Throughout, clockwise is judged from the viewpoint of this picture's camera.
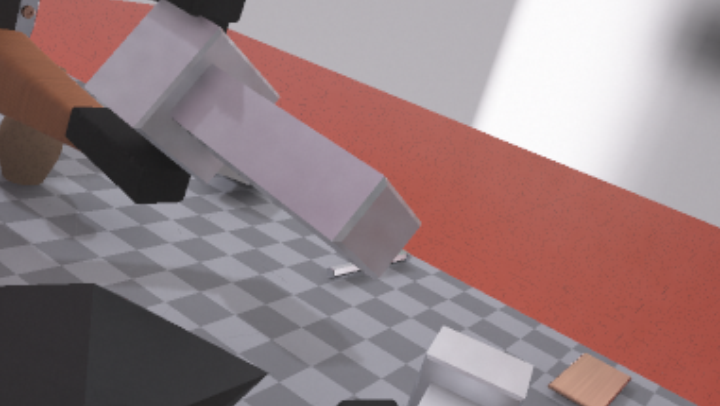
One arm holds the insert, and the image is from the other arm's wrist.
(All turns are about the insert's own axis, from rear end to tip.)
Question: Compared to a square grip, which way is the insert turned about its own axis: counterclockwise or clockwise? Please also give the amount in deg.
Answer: clockwise, 31°
